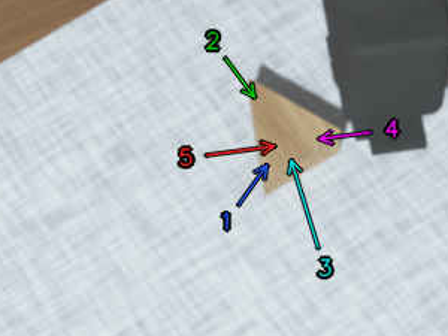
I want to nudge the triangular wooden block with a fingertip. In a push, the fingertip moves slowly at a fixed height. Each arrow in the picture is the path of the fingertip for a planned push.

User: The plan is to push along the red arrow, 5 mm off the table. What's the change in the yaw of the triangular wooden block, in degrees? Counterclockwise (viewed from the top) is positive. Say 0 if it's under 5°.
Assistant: 0
